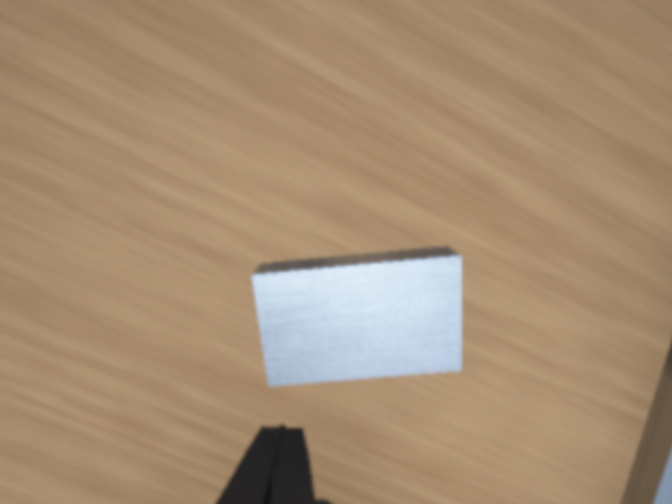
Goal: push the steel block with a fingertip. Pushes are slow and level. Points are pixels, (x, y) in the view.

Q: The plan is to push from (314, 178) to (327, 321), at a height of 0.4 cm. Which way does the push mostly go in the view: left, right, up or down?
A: down

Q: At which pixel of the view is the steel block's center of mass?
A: (358, 315)

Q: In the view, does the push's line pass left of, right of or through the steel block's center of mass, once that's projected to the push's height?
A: Left of it

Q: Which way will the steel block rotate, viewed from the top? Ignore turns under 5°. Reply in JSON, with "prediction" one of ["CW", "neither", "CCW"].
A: {"prediction": "CCW"}
